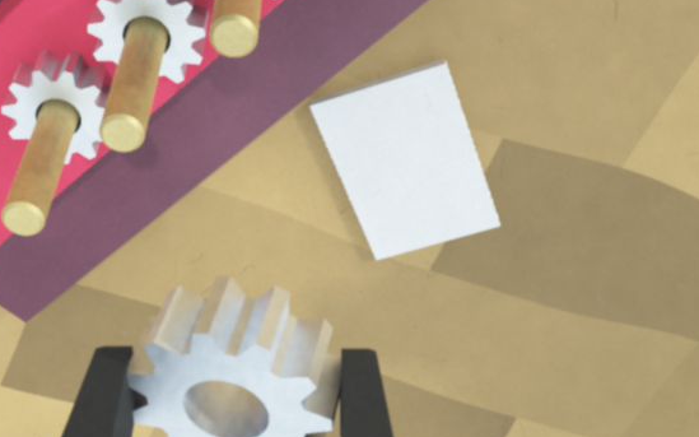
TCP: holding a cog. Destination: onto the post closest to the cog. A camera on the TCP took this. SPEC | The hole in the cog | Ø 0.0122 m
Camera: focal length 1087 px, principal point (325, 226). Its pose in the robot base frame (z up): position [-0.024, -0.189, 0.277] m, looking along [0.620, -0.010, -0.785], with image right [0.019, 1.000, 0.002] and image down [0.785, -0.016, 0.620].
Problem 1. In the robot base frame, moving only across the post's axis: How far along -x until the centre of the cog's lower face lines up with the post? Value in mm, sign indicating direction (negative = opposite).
3.3
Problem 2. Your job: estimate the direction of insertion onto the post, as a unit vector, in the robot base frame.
[0.00, 0.00, -1.00]
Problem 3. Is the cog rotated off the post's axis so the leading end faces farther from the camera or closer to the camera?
Closer
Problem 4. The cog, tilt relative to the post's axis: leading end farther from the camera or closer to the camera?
Closer
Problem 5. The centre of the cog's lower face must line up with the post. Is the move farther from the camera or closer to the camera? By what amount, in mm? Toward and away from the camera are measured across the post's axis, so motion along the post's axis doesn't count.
Closer, 2.1 mm
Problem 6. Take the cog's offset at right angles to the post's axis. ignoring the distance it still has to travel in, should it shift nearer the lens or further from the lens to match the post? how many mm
nearer the lens, 2.1 mm
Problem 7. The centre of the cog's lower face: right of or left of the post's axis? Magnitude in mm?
Right, 7.8 mm
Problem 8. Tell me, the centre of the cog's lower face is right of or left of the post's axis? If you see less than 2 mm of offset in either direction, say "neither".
Right
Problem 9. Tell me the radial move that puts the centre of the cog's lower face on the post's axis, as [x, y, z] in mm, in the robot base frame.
[-3.3, -7.4, 0.0]
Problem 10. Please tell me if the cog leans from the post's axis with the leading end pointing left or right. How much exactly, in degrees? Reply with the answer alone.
Right, 11°
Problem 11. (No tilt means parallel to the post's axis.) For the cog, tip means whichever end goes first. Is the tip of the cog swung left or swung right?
It's swung right.
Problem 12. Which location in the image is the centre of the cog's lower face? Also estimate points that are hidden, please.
(246, 352)
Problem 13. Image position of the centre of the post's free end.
(233, 38)
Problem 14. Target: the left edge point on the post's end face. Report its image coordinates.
(213, 36)
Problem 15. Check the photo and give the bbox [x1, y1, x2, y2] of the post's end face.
[213, 20, 252, 55]
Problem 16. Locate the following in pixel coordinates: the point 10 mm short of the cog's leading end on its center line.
(228, 404)
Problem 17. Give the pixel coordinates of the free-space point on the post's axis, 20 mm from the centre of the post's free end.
(226, 89)
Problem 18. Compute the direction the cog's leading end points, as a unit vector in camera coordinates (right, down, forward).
[0.19, -0.62, 0.76]
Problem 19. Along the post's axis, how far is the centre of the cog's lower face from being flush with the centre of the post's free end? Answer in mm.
87.6 mm
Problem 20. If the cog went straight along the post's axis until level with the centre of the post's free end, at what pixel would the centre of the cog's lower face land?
(269, 51)
